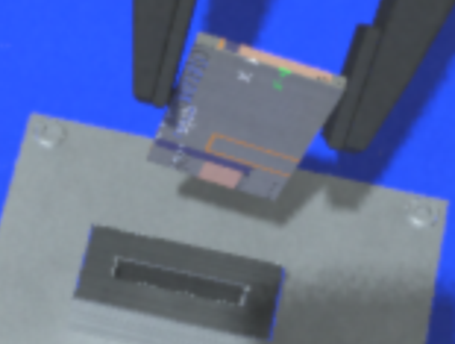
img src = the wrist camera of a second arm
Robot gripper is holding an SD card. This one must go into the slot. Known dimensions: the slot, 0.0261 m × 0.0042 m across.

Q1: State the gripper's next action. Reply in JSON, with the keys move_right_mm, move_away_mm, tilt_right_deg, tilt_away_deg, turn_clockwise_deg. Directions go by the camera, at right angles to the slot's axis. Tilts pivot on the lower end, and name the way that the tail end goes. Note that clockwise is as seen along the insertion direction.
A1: {"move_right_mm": 0.4, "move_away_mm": -7.1, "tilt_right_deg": -6, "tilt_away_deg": 0, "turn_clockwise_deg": -2}
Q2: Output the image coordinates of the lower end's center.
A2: [211, 176]
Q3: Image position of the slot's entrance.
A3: [179, 281]
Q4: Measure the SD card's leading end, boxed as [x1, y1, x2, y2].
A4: [145, 151, 276, 201]
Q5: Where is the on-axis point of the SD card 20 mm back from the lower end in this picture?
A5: [246, 107]
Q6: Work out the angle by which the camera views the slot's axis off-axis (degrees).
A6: 30
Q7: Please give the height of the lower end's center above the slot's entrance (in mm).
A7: 25.3
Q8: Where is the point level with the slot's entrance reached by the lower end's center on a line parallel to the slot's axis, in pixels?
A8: [187, 250]
